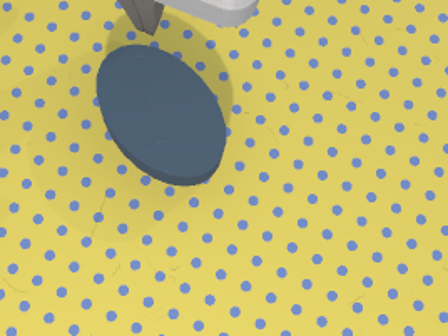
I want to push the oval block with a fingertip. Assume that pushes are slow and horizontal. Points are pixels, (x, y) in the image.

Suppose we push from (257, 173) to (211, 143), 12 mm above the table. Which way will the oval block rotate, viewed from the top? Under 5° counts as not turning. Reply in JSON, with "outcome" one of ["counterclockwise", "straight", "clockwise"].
{"outcome": "straight"}
